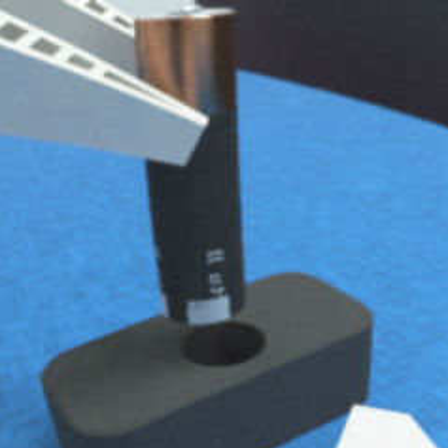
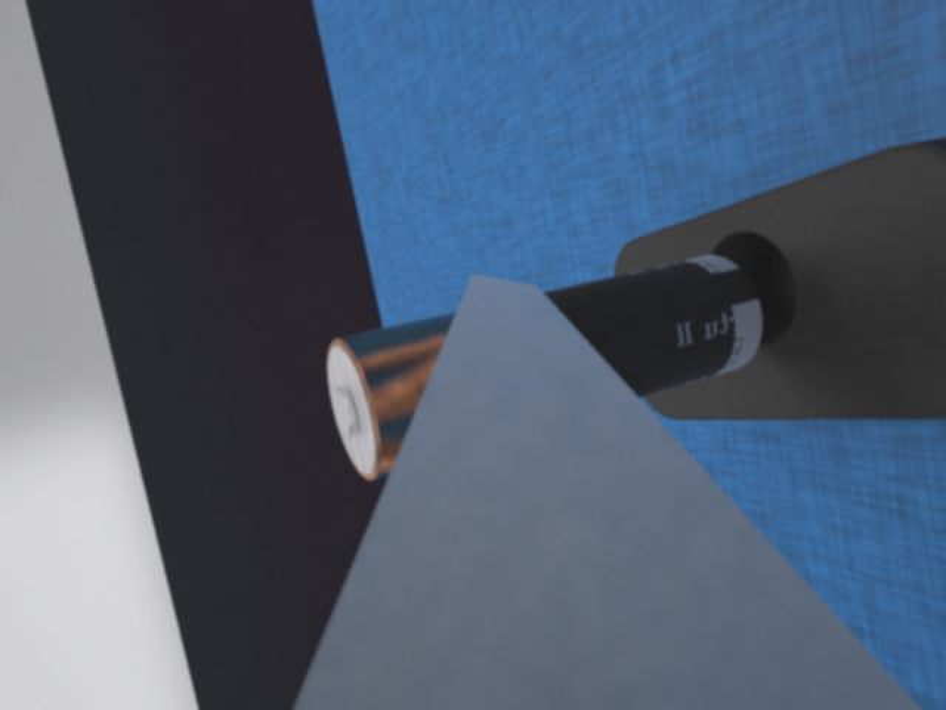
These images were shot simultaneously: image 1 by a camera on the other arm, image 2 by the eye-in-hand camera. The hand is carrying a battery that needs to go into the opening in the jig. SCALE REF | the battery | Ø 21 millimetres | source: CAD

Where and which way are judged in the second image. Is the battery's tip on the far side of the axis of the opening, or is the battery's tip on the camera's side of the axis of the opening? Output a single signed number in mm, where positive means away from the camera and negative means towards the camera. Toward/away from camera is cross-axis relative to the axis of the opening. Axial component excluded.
-3
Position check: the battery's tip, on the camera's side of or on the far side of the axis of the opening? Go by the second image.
camera's side
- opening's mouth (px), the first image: x=223, y=342
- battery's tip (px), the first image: x=204, y=304
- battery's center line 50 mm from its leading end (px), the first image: x=188, y=103
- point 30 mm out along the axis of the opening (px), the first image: x=214, y=233
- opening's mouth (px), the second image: x=748, y=289
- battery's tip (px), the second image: x=718, y=312
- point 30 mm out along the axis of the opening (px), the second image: x=620, y=322
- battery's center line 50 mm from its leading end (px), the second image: x=472, y=377
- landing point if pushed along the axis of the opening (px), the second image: x=763, y=300
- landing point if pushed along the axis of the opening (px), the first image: x=207, y=342
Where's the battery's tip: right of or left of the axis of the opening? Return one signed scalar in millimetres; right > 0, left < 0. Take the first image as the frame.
-4
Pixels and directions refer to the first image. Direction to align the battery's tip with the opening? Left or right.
right
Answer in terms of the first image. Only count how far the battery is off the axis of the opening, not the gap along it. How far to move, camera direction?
1 mm toward the camera.
